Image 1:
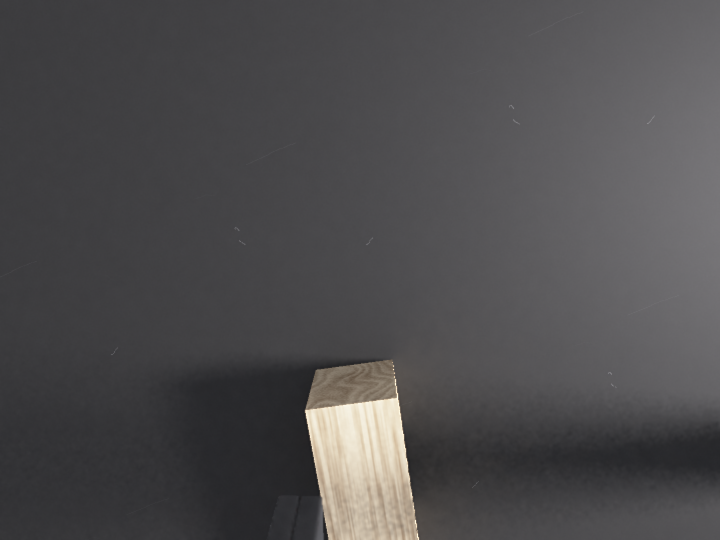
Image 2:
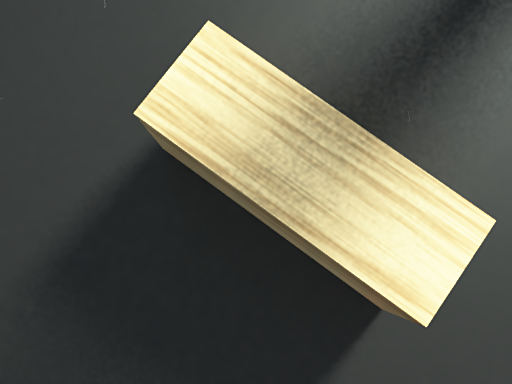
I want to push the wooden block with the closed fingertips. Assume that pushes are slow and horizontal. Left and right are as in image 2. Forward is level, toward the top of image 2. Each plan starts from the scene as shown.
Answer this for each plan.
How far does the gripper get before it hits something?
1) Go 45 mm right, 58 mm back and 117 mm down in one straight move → All the way
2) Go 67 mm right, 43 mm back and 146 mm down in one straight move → About 151 mm
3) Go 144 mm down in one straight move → All the way
